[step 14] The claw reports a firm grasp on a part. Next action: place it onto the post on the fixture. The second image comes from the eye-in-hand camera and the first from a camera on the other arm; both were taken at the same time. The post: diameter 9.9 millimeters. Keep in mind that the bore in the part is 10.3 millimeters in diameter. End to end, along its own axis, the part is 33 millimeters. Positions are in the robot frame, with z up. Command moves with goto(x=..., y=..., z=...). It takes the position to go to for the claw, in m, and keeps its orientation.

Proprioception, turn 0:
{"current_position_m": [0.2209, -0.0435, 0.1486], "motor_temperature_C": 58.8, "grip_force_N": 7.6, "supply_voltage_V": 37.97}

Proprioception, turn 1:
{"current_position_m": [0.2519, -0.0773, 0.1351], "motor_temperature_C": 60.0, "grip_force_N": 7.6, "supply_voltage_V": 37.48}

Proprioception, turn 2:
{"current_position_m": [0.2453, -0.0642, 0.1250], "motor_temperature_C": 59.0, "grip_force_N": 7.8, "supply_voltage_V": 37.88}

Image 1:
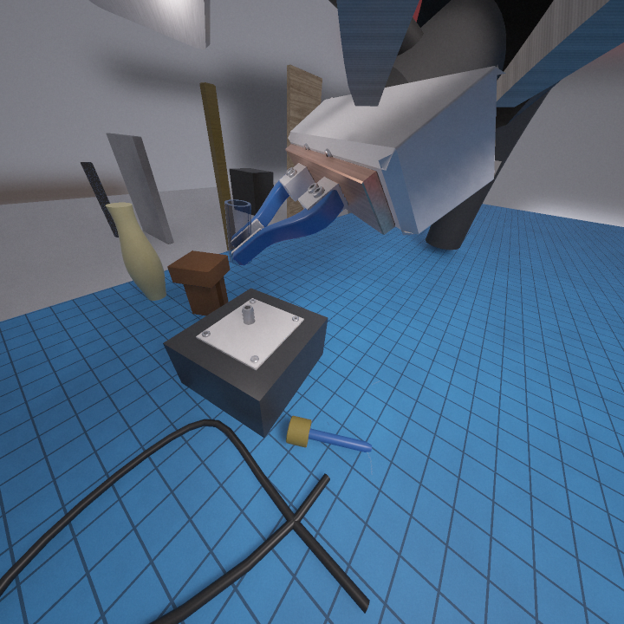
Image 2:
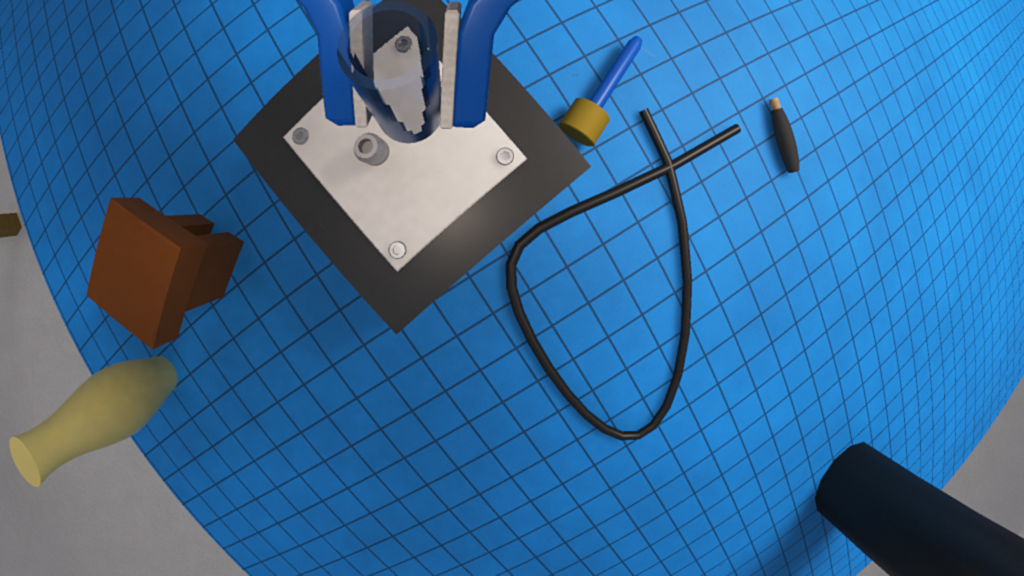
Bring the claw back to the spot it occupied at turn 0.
goto(x=0.2209, y=-0.0435, z=0.1486)
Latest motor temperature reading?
59.0 C
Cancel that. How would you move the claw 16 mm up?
goto(x=0.2453, y=-0.0642, z=0.1410)
